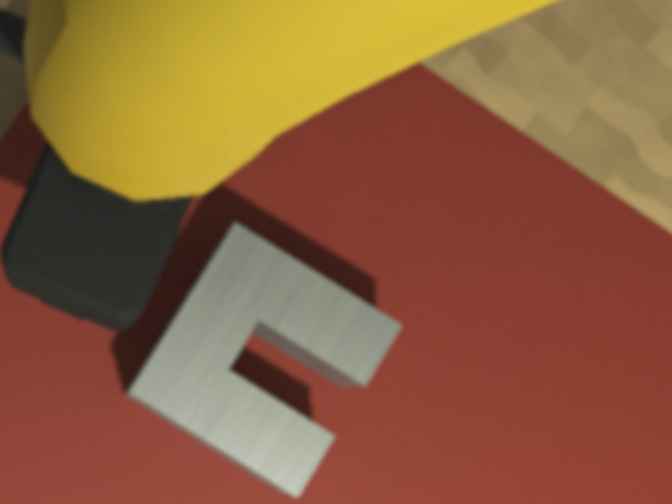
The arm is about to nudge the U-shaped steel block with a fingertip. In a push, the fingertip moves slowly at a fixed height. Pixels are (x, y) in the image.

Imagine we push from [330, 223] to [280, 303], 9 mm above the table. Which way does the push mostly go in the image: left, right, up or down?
down

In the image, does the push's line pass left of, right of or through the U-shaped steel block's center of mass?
Through it

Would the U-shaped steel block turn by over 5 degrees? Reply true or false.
false
